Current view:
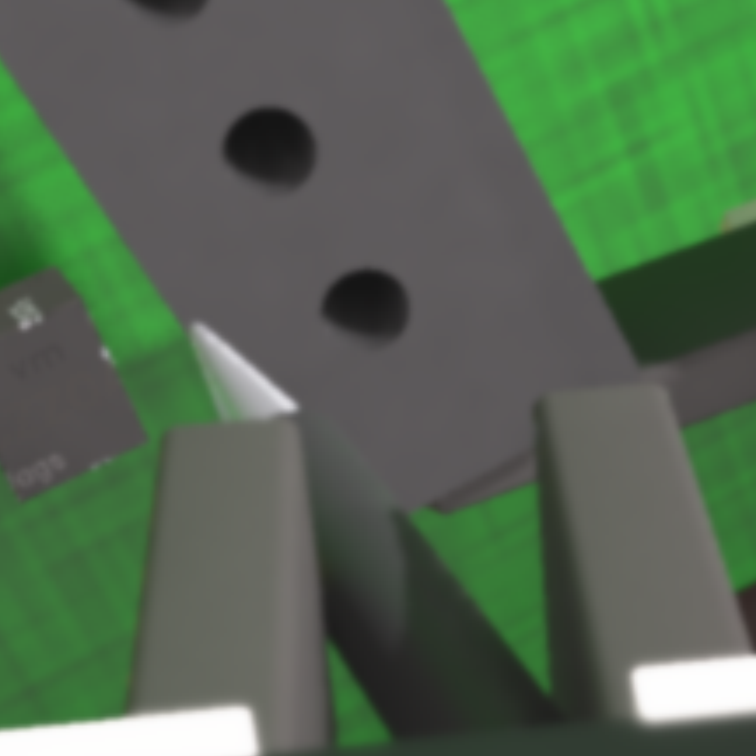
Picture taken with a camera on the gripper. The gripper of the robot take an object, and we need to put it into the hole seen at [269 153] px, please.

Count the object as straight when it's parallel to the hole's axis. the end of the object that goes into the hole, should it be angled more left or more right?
right
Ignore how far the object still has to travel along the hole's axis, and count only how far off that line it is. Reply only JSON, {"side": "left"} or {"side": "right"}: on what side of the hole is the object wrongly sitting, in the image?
{"side": "left"}
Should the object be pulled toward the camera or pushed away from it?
pulled
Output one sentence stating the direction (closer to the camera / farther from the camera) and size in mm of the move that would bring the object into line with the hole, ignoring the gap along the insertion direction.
Move it 7 mm closer to the camera.
